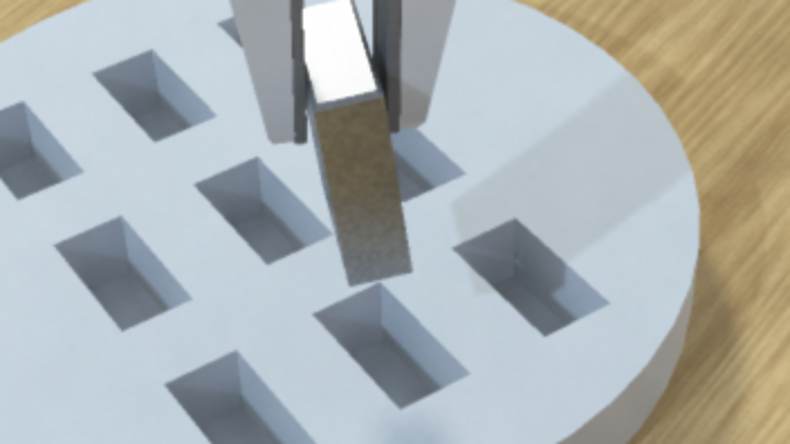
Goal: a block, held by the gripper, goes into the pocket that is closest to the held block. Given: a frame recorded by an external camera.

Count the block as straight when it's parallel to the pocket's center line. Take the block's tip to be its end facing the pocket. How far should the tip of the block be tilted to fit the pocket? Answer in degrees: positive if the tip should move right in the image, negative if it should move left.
-5.6°
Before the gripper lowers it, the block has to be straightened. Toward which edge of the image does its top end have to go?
Right
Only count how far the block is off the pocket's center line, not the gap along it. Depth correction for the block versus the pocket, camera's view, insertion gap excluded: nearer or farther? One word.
nearer
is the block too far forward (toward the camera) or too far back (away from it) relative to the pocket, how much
too far back, 4.2 mm
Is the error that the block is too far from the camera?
Yes
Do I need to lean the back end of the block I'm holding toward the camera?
No.
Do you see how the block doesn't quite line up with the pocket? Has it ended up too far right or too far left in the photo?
It's ended up too far left.
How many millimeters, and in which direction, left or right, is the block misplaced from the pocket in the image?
2.9 mm, left
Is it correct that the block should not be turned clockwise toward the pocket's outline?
Yes
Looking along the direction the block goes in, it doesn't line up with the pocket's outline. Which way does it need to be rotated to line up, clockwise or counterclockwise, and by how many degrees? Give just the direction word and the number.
counterclockwise 22.3
